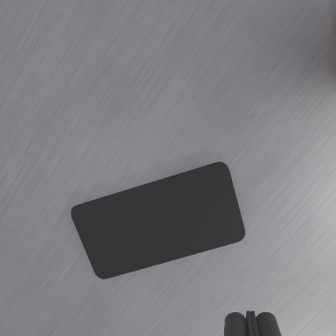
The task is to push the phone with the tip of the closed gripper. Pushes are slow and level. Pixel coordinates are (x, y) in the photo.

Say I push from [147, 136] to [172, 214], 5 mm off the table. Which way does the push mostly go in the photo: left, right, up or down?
down

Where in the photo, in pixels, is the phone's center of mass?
[159, 223]

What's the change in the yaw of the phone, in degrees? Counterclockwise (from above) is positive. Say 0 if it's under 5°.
-22
